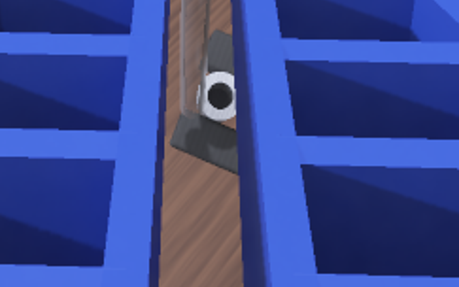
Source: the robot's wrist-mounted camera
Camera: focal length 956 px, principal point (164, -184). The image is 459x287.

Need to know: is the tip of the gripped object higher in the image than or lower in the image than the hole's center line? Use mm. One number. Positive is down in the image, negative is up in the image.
3
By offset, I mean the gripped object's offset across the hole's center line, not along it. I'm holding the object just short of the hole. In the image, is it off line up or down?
down
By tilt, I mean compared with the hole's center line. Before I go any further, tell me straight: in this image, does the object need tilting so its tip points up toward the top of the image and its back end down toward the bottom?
Yes
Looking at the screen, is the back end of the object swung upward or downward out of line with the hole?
upward
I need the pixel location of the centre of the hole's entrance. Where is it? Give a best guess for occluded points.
(220, 95)
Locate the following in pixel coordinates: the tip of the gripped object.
(192, 107)
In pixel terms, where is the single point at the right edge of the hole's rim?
(233, 95)
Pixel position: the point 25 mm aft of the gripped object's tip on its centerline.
(193, 68)
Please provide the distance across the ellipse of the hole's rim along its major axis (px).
27
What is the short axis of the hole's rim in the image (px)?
26
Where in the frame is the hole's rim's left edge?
(207, 95)
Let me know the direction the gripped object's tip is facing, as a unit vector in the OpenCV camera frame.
[0.01, 0.59, 0.81]
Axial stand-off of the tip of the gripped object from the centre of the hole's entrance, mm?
Hard to tell when looking along the axis: roughly 0 to 10 mm. A look from the side would help.
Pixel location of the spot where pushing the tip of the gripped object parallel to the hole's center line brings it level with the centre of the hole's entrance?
(192, 107)
